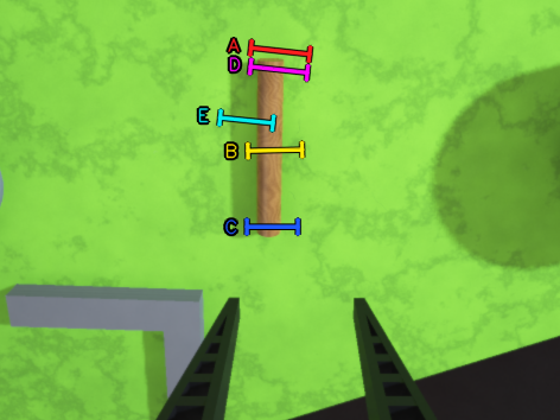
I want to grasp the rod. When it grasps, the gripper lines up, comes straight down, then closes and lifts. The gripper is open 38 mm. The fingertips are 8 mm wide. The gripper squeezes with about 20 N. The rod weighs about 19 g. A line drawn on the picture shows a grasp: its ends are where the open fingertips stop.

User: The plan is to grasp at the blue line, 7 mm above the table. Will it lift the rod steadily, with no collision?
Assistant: Yes.
